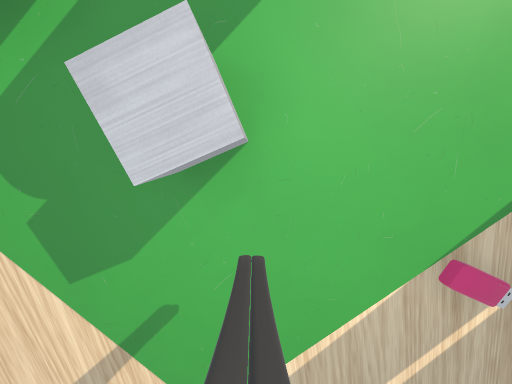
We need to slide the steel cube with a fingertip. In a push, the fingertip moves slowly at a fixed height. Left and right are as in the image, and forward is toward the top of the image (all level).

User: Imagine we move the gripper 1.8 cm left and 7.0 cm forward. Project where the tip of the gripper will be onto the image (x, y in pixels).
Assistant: (204, 95)

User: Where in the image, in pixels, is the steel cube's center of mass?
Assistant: (181, 112)

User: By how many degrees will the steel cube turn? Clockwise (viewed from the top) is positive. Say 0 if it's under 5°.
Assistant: -30

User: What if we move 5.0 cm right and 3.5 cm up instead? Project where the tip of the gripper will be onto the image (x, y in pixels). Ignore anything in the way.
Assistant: (423, 324)

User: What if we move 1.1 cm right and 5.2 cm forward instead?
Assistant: (277, 143)

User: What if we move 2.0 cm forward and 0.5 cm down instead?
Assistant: (251, 213)

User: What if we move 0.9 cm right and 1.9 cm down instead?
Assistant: (268, 241)
